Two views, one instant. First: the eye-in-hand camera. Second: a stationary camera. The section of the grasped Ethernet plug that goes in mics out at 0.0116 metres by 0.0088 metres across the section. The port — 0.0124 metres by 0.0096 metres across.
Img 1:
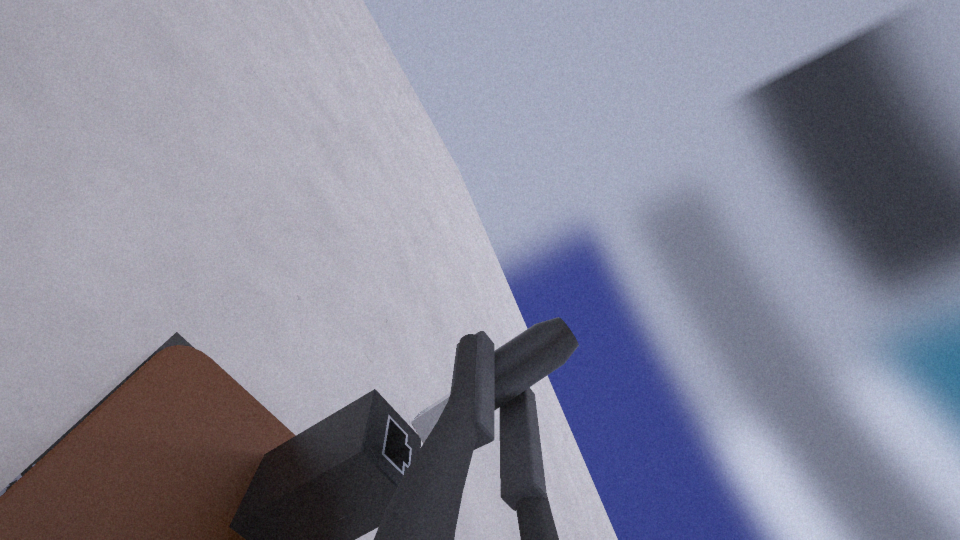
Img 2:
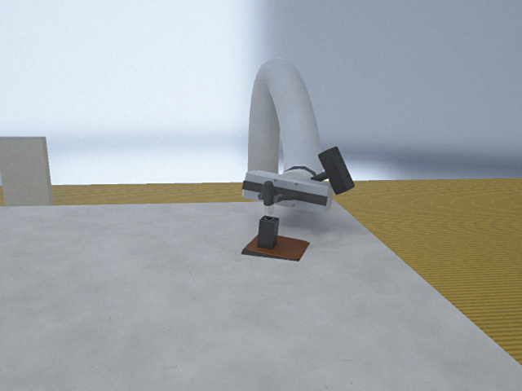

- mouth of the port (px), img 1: (395, 443)
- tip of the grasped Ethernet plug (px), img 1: (420, 429)
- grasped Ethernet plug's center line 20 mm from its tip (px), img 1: (484, 386)
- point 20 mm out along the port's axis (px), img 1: (459, 407)
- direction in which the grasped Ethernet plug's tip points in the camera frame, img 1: [-0.84, 0.54, -0.07]
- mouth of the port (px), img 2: (269, 218)
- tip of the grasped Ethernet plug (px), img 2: (269, 213)
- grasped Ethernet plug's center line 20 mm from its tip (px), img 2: (268, 200)
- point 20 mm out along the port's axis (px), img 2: (270, 204)
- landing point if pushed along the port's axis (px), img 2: (268, 218)
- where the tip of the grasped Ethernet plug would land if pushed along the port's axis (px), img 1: (397, 442)

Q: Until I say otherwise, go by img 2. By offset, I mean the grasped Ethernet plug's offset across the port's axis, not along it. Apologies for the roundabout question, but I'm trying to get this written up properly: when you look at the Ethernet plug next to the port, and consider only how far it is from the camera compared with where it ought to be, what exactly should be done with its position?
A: Move it farther from the camera

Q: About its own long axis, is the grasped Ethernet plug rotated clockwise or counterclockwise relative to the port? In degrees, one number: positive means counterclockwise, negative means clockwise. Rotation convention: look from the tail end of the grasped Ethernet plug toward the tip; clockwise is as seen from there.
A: -28.7

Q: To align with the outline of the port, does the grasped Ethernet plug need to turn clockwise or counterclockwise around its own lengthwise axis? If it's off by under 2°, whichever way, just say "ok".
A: counterclockwise

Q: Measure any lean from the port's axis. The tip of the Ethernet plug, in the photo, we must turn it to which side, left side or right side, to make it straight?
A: left

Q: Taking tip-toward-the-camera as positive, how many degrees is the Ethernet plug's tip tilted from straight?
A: -10.6 degrees
